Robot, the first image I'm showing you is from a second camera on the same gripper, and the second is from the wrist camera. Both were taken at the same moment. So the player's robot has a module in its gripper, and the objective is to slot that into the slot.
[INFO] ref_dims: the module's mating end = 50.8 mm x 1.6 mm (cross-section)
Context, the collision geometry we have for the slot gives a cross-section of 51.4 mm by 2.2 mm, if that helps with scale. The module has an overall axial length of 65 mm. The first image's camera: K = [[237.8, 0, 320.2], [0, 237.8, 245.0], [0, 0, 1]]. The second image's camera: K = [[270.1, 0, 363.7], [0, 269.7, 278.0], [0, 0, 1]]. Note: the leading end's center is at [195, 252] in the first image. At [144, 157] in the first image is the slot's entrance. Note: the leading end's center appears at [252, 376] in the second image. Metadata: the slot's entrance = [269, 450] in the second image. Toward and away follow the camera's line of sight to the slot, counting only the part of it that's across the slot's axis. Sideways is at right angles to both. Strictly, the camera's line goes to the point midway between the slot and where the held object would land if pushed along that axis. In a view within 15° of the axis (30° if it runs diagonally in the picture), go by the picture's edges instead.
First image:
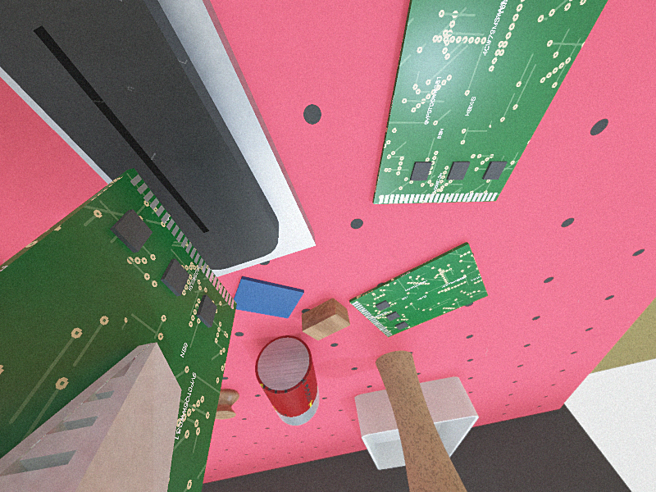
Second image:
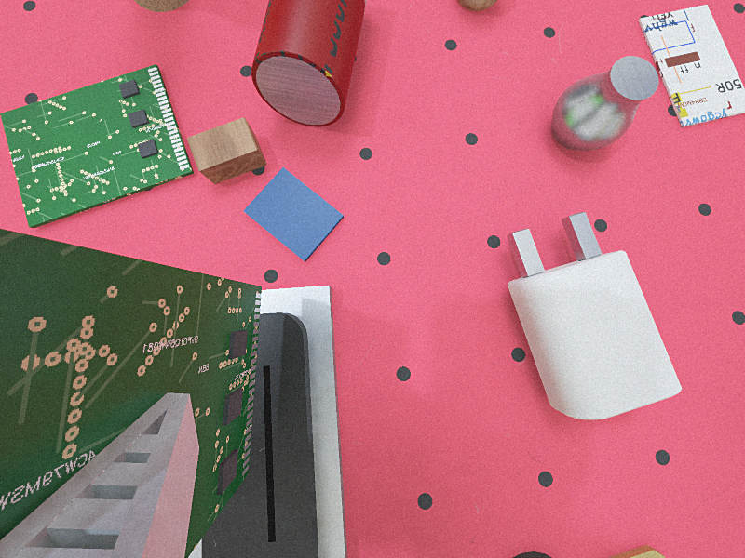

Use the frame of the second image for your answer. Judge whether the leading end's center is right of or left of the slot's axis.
Left
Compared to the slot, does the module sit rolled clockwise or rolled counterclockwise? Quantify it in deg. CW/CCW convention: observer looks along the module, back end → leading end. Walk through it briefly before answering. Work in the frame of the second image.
Across its leading end, its midline runs from [245, 470] to [259, 288]
Matched to the slot, that would run from [255, 470] to [250, 288]
So it's rolled about 6° clockwise
Answer: Clockwise, 6°
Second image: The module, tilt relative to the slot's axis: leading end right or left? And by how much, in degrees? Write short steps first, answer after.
Leading end at [252, 376]
50 mm back along its center line: [38, 502]
If it were straight, that would be at [50, 500]
The difference has a component of 11.8 px left
At about 10.44 px/mm, that's 11.8 / 10.44 = 1.1 mm
Its back end leans asin(1.1 / 50) = 1° that way, so its leading end points right
Answer: Right, 1°
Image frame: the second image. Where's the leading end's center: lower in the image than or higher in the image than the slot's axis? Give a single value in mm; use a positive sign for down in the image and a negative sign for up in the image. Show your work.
Leading end at [252, 376], slot at [269, 450]
Gap along the axis ≈ 10.7 mm
Pushed straight in, it lands at [266, 368]
Its miss has a component of 82.8 px up in the image
Scale that way ≈ 3.33 px/mm
Offset = 82.8 / 3.33 = 24.9 mm
Answer: -24.9
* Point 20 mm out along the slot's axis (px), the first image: [94, 193]
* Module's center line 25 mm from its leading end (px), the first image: [160, 331]
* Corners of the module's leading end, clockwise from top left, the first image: [129, 172], [136, 170], [236, 302], [232, 303]
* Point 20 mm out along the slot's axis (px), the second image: [240, 494]
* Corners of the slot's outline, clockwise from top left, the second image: [262, 366], [269, 365], [275, 541], [268, 542]
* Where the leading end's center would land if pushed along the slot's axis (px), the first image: [205, 230]
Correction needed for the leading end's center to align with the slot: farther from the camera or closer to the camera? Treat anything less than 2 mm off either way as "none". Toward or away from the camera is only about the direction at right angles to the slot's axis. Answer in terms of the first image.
Closer
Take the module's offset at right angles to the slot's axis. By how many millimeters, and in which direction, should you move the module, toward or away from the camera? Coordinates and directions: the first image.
10.4 mm toward the camera
